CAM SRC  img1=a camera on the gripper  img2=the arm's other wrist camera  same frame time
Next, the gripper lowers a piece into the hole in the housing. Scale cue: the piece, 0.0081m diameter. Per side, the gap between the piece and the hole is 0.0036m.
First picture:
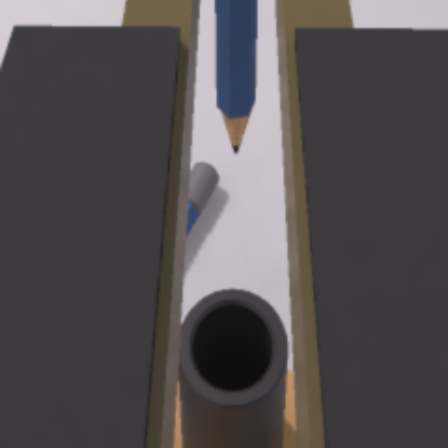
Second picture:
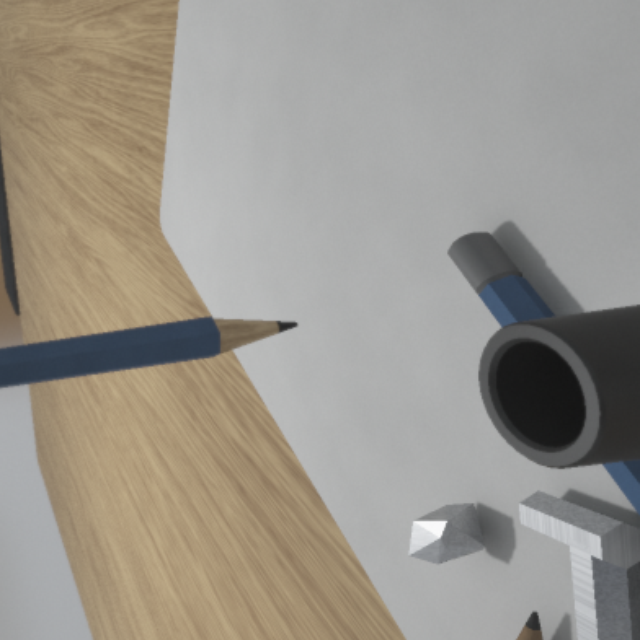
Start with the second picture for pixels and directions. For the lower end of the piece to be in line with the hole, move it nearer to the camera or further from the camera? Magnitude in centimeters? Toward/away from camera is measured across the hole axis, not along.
2.2 cm nearer
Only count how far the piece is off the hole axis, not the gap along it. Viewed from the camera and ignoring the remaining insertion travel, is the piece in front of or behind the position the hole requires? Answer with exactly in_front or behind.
behind
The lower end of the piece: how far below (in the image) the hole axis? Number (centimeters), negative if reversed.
-1.6
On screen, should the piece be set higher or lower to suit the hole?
lower
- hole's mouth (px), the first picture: (232, 344)
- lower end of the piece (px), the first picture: (236, 152)
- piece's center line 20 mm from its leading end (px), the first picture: (236, 84)
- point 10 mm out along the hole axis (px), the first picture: (232, 313)
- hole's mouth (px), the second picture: (533, 394)
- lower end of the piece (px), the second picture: (296, 324)
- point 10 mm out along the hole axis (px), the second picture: (457, 404)
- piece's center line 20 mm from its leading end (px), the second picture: (182, 341)
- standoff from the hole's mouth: 1.9 cm
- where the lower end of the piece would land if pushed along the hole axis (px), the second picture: (410, 307)
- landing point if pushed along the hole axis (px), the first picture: (235, 211)
